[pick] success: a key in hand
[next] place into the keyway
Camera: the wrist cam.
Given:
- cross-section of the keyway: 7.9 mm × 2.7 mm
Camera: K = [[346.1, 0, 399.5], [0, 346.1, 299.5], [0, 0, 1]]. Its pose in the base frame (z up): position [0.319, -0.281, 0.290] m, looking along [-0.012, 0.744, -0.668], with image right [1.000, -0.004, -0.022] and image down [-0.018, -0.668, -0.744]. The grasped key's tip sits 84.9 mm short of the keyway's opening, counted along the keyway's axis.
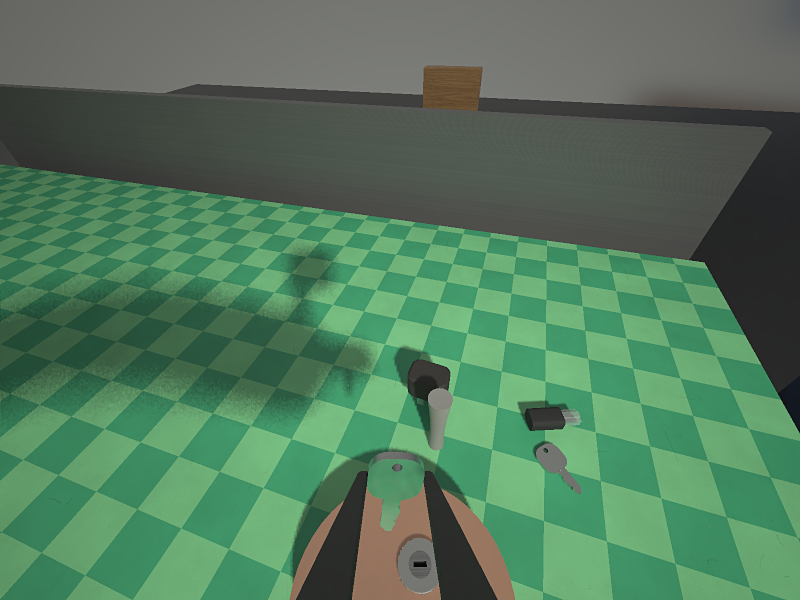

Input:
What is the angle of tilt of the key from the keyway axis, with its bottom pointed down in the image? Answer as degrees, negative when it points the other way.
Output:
19
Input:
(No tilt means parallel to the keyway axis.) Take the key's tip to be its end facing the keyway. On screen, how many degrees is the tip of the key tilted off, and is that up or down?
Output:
19°, down
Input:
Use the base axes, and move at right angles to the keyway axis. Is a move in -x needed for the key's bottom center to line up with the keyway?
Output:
No
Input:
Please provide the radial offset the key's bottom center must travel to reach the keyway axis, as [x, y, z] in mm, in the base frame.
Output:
[14.9, 3.7, 0.0]
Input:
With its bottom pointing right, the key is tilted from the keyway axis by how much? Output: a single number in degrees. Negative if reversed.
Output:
-7
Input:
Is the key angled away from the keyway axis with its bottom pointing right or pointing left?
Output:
Left
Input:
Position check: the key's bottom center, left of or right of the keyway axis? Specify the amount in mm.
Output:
Left, 14.9 mm
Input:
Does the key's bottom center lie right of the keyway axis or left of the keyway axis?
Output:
Left
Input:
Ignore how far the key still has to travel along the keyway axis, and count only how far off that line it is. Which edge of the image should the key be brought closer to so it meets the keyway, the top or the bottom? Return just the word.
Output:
top
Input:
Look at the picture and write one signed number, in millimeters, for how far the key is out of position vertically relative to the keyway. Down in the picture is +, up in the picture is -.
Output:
+3.8 mm
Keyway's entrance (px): [420, 564]
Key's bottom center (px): [388, 528]
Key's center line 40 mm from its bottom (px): [398, 457]
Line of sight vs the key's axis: 34°
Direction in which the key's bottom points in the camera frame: [-0.10, 0.92, 0.38]
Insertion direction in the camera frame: [0.02, 0.74, 0.67]
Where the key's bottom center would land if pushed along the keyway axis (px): [394, 572]
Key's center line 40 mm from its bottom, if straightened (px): [383, 492]
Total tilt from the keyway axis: 21°
